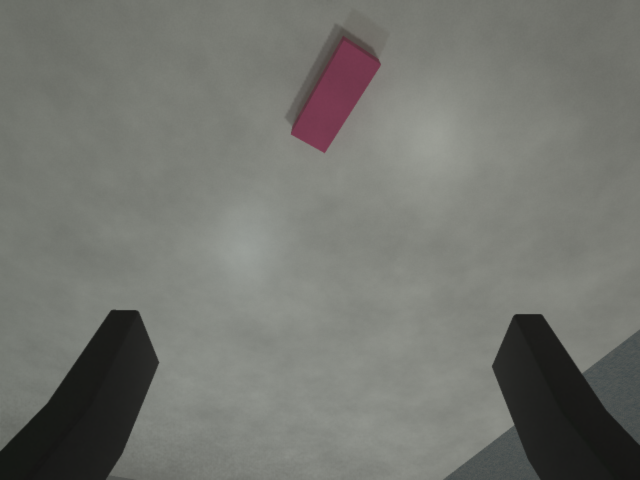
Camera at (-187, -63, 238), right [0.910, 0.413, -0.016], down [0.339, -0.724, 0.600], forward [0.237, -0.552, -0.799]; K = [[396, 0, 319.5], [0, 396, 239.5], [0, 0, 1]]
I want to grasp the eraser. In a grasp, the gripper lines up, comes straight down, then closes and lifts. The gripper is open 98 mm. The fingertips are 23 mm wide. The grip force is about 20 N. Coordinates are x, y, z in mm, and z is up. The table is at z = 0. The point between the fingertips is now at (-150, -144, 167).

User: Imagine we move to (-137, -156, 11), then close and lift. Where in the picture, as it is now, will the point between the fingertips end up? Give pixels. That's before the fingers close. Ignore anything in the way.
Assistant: (336, 155)

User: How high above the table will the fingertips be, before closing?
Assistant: 11 mm

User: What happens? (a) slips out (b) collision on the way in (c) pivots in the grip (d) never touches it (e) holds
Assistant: a
